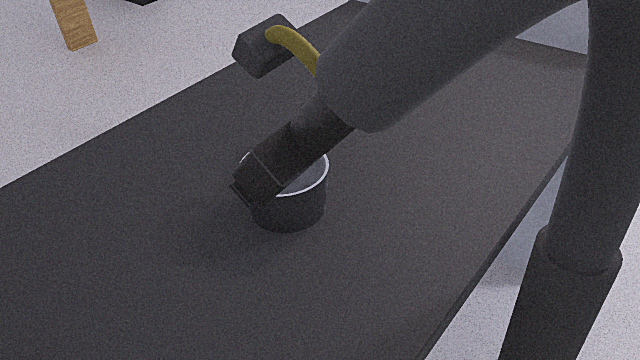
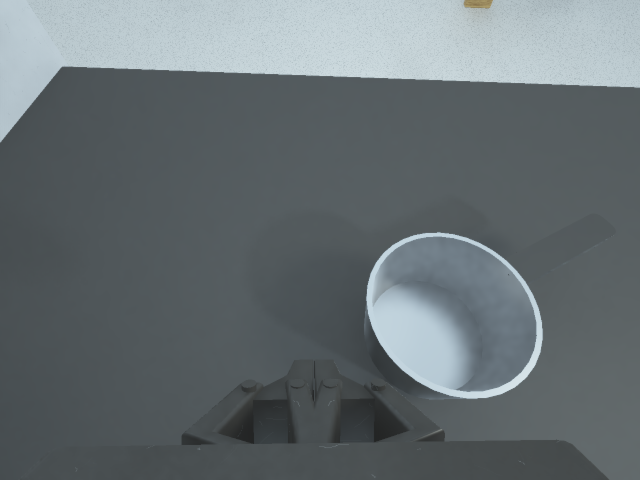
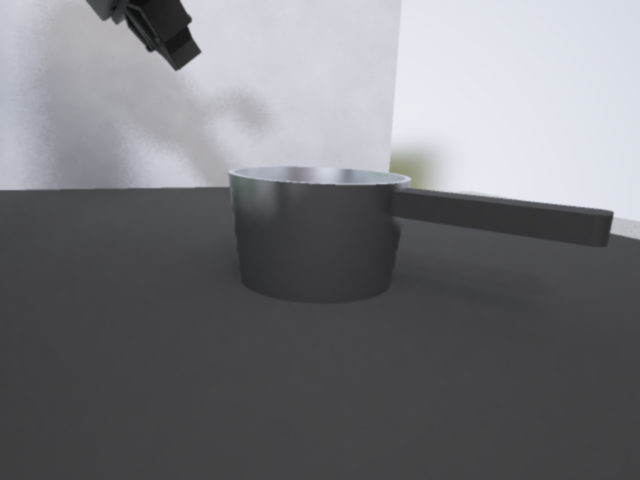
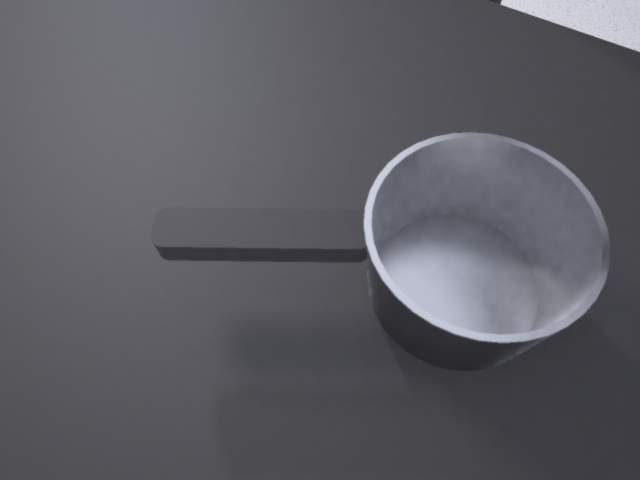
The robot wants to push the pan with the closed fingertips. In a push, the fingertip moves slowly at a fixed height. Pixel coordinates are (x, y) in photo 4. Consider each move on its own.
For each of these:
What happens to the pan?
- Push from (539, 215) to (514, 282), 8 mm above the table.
It slides, and turns clockwise by about 20° (seen from above).
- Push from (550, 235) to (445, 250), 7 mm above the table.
It slides, and turns counterclockwise by about 25° (seen from above).
